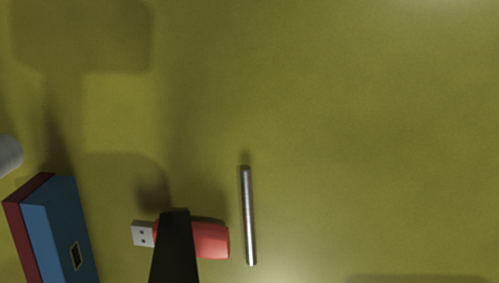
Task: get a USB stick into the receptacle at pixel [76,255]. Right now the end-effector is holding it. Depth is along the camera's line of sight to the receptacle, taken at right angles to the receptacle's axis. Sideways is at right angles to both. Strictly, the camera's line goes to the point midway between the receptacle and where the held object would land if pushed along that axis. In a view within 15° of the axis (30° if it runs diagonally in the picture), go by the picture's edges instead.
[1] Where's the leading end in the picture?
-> (133, 232)
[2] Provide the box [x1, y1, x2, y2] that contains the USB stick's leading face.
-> [129, 219, 137, 245]
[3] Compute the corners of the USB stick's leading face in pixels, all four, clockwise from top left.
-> (133, 219), (137, 238), (133, 245), (129, 225)
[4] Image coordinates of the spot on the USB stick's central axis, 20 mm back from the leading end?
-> (172, 236)
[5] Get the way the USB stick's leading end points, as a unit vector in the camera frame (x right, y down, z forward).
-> [-0.95, 0.01, 0.30]
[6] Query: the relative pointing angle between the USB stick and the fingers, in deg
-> 74
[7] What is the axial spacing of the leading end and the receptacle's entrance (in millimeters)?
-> 32.3
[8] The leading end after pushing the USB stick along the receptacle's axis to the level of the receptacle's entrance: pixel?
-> (77, 225)
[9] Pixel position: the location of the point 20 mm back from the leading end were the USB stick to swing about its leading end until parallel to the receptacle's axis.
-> (172, 236)
